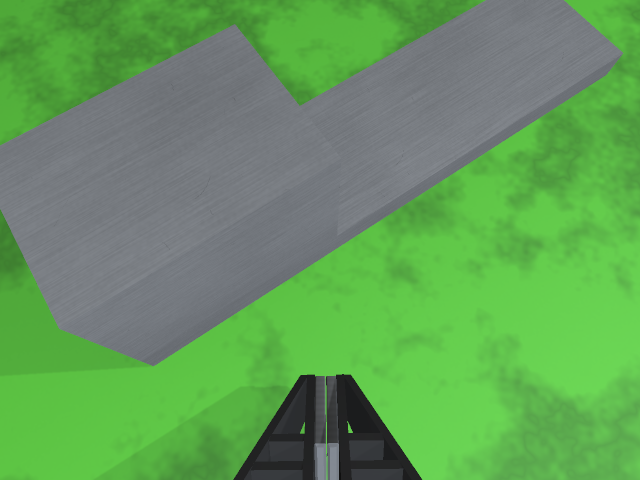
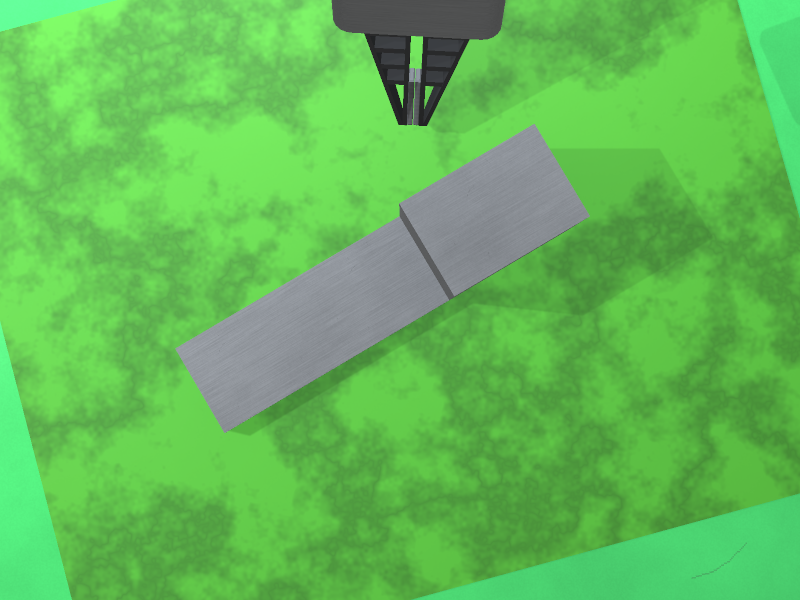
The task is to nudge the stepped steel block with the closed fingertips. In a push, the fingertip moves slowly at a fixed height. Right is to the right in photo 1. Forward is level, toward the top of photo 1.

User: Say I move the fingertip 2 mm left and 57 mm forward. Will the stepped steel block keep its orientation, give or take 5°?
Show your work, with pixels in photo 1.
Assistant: The push goes from (325, 392) to (317, 169).
In photo 1, it goes mostly up.
The center of mass is at (270, 176). Projected to the push's height, it's at (273, 190).
The push's line passes right of the center of mass.
Pushing up, right of the center of mass, turns it counterclockwise.
Answer: No

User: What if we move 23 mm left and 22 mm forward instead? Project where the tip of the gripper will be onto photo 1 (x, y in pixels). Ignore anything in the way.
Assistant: (228, 298)

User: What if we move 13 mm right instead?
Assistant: (385, 392)

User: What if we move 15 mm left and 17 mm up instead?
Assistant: (247, 385)

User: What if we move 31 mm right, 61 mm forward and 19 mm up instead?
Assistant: (460, 110)

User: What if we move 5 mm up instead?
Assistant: (325, 390)
